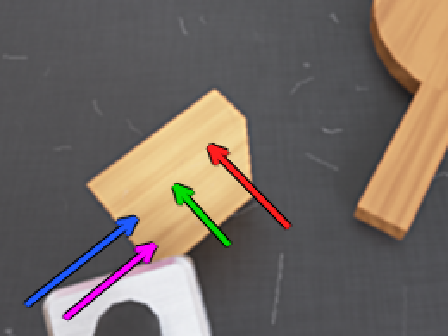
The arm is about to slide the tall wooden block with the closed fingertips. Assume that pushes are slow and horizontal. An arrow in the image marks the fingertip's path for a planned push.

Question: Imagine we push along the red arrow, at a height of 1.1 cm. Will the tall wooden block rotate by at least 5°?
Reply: Yes.
